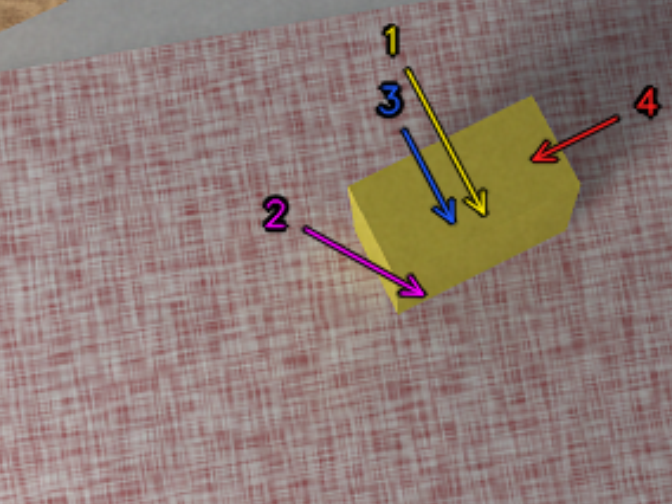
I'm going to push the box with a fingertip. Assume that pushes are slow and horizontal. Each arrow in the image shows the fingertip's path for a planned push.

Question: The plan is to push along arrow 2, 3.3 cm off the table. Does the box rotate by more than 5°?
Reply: Yes.
